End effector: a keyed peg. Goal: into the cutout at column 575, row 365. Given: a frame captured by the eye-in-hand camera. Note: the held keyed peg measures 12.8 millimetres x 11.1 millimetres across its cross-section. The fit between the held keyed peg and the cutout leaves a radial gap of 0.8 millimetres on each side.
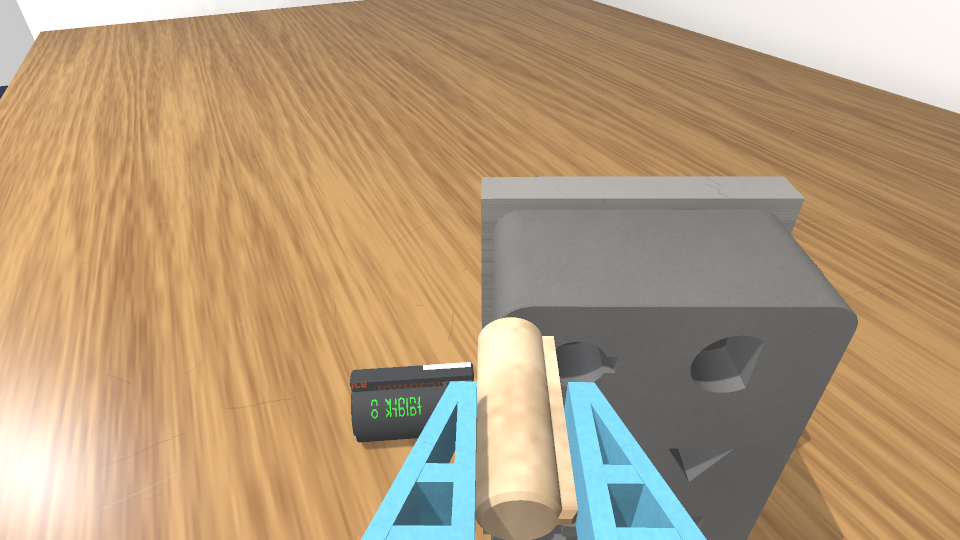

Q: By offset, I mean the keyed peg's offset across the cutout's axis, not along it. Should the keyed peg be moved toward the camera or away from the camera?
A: away from the camera

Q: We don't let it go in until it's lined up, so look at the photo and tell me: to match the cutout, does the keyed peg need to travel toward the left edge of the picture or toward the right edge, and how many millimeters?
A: Toward the right edge, 11.2 mm

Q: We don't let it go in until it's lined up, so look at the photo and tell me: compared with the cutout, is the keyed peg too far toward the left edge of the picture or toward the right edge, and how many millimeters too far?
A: Toward the left edge, 11.2 mm

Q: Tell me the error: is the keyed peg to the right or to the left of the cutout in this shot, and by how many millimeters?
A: To the left, 11.2 millimeters
